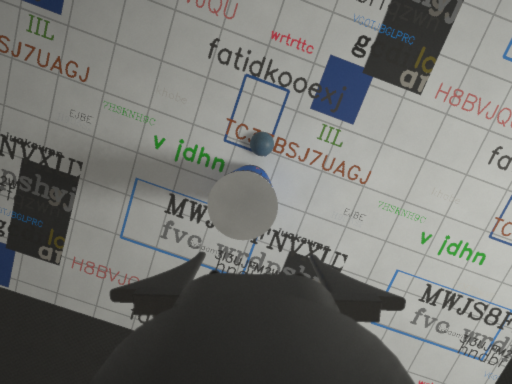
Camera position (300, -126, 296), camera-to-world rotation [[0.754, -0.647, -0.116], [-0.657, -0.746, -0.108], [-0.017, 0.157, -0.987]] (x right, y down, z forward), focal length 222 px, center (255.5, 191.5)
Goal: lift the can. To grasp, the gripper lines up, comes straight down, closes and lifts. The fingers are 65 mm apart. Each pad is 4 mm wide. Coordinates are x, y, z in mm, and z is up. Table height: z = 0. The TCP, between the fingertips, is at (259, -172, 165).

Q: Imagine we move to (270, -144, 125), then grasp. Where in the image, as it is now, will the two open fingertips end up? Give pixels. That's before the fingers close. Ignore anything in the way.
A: (203, 198) and (286, 200)

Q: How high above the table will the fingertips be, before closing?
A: 125 mm

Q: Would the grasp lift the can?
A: Yes

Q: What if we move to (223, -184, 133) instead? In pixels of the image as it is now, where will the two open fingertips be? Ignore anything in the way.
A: (193, 275) and (275, 278)

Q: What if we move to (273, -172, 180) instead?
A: (217, 250) and (335, 253)

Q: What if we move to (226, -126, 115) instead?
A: (154, 213) and (231, 215)

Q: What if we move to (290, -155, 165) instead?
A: (224, 203) and (332, 206)
